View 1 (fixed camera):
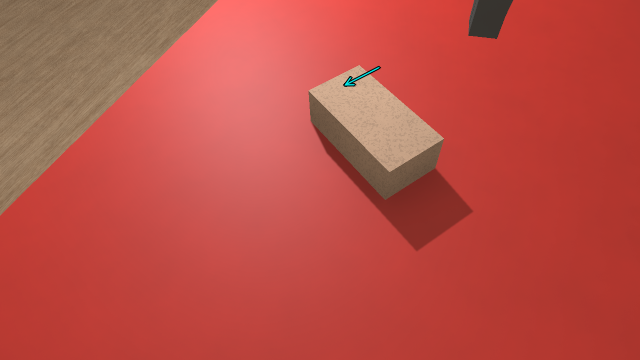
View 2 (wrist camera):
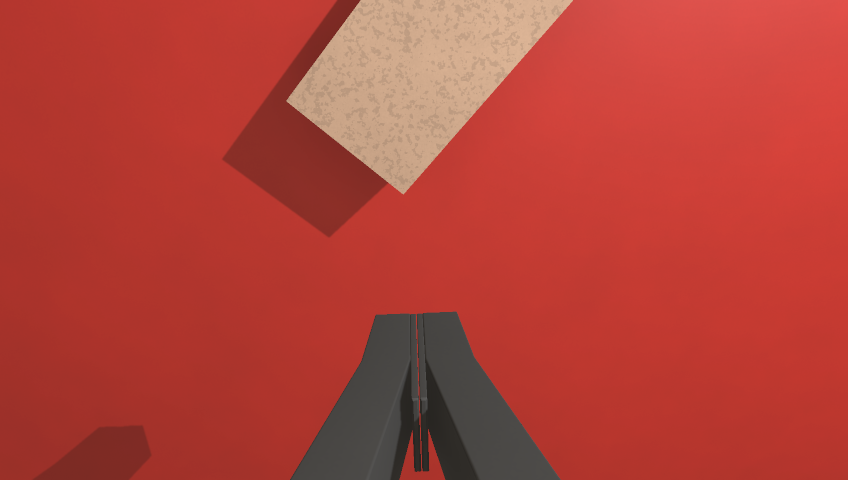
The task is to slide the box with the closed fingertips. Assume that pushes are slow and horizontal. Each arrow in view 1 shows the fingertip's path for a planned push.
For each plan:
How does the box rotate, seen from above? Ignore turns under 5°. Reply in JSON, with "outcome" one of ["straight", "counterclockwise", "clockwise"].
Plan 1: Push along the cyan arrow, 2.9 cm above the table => {"outcome": "counterclockwise"}
